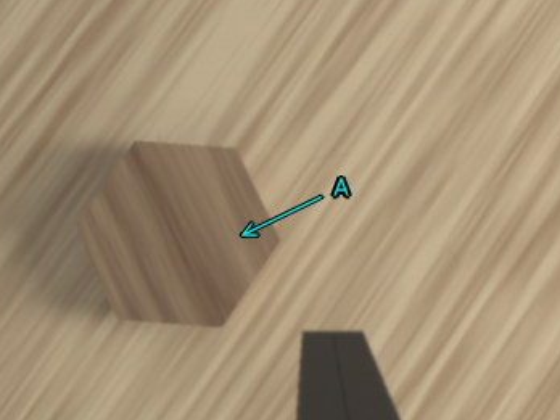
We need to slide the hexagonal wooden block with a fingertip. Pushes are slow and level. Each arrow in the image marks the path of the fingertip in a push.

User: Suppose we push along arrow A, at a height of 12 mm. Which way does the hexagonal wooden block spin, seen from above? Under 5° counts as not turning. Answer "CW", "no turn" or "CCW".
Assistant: CW
